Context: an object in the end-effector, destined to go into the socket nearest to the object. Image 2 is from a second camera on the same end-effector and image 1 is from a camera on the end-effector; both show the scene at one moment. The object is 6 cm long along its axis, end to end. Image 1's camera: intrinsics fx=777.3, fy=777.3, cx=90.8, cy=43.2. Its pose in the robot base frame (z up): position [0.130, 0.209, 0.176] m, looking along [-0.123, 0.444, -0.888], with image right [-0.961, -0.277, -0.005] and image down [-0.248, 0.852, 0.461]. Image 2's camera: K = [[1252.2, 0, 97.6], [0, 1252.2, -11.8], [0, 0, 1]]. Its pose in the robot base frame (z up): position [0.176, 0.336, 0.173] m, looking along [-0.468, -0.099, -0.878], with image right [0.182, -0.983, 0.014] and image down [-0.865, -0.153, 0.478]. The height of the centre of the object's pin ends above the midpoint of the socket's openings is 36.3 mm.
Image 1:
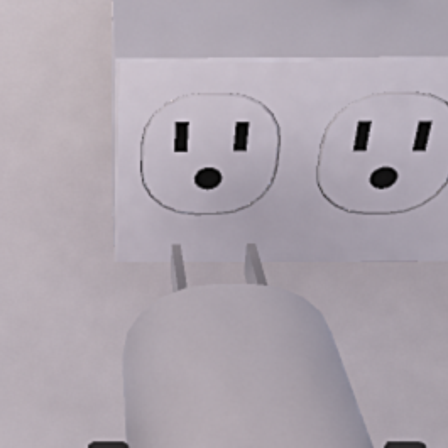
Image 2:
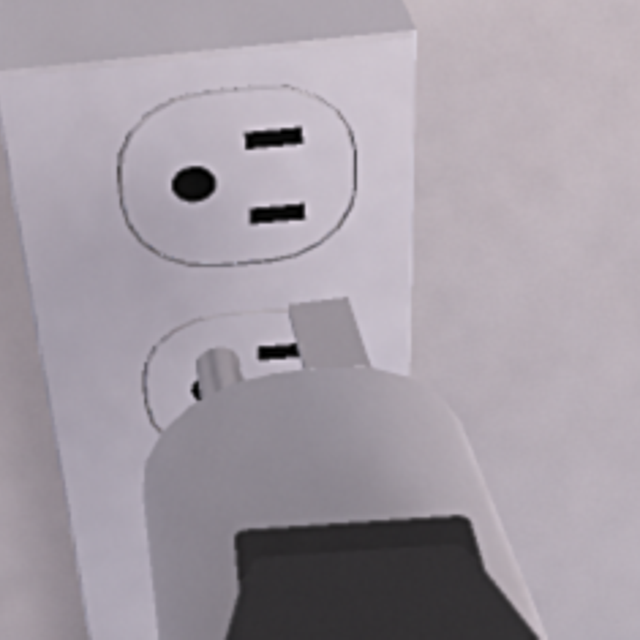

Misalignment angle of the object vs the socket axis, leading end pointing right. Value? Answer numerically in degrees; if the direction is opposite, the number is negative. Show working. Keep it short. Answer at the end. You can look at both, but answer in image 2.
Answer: Leading end at [271, 353]
10 mm back along its center line: [289, 426]
If it were straight, that would be at [284, 426]
The difference has a component of 4.4 px right
At about 10.0 px/mm, that's 4.4 / 10.0 = 0.4 mm
Its rear end leans asin(0.4 / 10) = 2° that way, so its leading end points left
Final answer: -2

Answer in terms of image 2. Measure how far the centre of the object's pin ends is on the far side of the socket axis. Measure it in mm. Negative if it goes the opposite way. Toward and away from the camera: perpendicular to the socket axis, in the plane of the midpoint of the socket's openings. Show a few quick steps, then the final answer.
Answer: Image 2: leading end at [271, 353], socket at [237, 180]
Image 1: leading end at [210, 280], socket at [209, 156]
Let g be the gap along the axis, d the offset away from image 2's camera, and s the offset to the right in image 2
s ≈ 0.3 mm
In image 2 it looks 18.7 mm out along the axis: 0.61 g + 0.79 d = 18.7
In image 1 it looks -4.5 mm across the axis (right is positive): 0.99 d + 0.14 s = -4.5
Solving: g = 36.6 mm, d = -4.6 mm
Final answer: -4.6

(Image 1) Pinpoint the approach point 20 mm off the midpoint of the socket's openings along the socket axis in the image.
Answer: [223, 217]

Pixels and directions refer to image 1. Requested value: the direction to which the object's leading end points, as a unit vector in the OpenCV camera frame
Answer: [0.00, -0.42, 0.91]

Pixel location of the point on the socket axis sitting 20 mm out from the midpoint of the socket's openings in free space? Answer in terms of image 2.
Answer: [256, 281]

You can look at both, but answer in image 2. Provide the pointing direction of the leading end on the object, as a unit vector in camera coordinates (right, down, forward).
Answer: [-0.06, -0.48, 0.88]

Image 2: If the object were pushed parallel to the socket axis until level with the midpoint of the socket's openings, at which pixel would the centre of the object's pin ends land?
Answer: [234, 153]

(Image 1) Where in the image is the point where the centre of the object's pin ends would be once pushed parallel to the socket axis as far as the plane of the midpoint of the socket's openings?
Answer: [188, 157]
